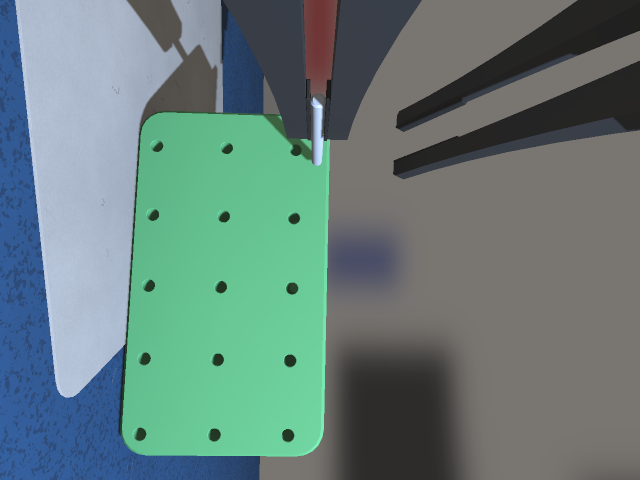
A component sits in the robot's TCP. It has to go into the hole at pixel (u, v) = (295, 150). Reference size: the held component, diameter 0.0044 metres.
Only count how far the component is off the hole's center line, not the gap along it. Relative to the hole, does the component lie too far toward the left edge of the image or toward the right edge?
It lies too far toward the right edge.
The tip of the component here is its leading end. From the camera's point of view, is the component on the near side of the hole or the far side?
The near side.
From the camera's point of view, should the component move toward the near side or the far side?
Toward the far side.
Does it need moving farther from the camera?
Yes.
